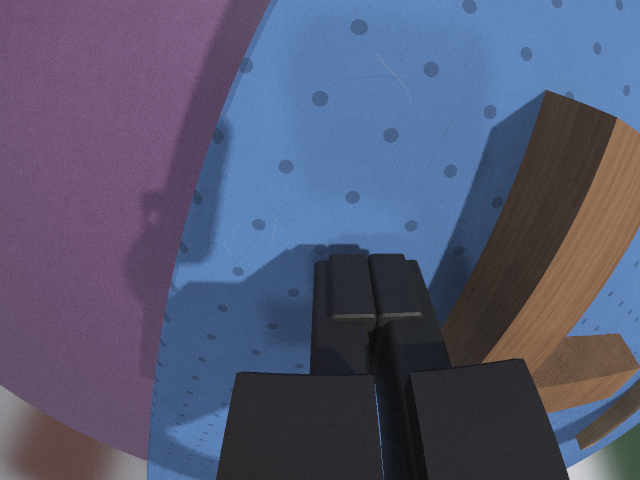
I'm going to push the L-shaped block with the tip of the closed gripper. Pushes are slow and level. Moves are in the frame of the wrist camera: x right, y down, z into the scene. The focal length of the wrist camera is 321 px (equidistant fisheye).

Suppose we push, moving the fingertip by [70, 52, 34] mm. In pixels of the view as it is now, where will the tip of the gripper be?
[501, 386]

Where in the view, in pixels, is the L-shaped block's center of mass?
[547, 344]

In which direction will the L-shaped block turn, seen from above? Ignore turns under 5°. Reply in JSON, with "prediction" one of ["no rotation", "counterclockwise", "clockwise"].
{"prediction": "counterclockwise"}

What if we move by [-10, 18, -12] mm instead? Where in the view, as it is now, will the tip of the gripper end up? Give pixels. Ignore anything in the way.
[325, 372]

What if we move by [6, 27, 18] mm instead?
[373, 361]

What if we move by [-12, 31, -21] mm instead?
[319, 436]

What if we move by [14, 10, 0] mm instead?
[412, 326]

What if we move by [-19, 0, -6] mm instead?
[289, 297]
